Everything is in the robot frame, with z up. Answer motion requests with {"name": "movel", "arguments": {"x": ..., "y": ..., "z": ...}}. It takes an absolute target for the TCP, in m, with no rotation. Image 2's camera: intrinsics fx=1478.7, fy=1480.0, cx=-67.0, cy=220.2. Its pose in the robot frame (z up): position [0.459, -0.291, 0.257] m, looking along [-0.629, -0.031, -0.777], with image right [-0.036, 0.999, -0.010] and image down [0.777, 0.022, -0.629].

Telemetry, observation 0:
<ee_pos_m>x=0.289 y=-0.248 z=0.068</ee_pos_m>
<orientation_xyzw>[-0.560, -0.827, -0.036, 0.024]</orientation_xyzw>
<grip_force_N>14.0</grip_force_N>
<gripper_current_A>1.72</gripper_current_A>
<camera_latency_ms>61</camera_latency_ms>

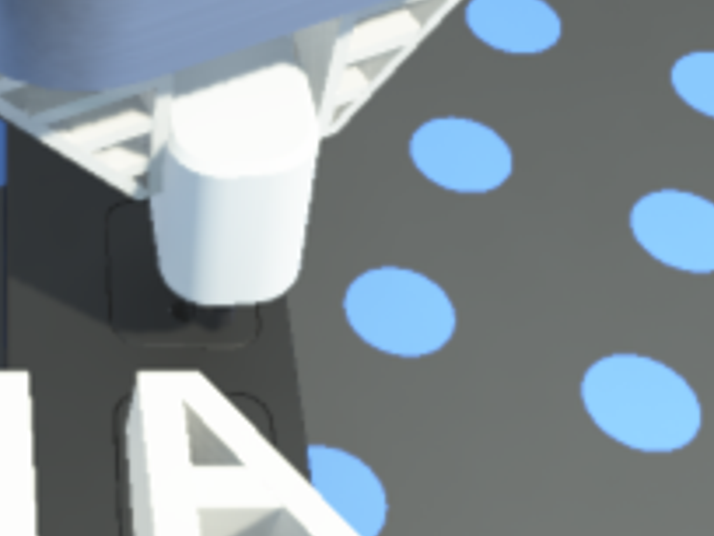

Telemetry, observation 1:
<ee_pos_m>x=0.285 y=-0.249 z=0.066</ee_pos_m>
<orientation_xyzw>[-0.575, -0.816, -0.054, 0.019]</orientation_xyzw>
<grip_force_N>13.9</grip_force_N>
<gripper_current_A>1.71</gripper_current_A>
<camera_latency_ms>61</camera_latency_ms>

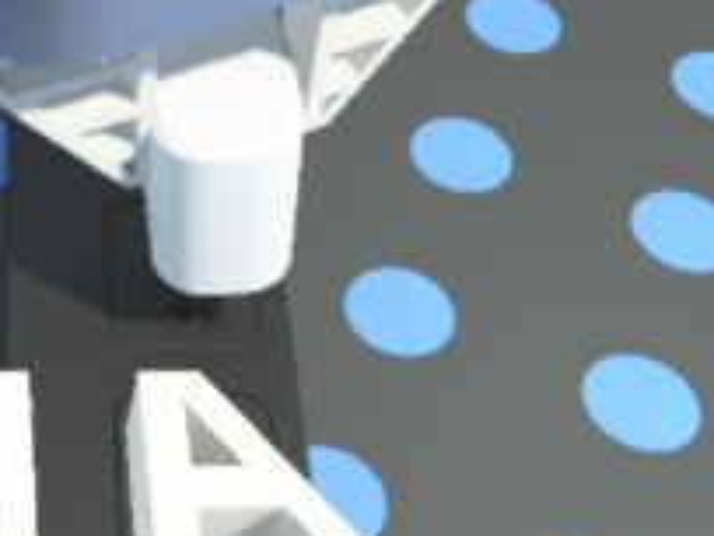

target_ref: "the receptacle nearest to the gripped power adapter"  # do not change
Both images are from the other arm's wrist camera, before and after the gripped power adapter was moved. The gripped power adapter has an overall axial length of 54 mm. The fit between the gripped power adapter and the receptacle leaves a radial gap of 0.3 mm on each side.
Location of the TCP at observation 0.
x=0.289 y=-0.248 z=0.068

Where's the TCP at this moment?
x=0.285 y=-0.249 z=0.066

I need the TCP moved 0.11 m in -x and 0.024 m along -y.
{"name": "movel", "arguments": {"x": 0.175, "y": -0.273, "z": 0.066}}
